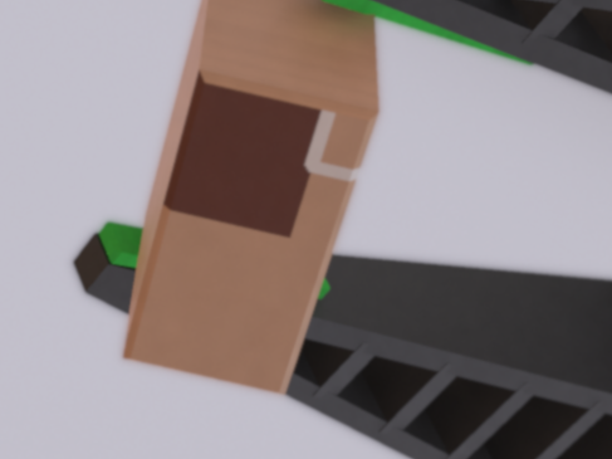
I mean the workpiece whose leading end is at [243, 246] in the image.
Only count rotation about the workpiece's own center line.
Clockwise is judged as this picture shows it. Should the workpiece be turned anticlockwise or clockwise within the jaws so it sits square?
clockwise

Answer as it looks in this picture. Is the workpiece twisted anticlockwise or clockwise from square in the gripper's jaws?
anticlockwise

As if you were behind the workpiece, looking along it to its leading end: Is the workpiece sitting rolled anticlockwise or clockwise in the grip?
clockwise

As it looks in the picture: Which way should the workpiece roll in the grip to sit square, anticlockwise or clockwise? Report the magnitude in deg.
clockwise, 20°
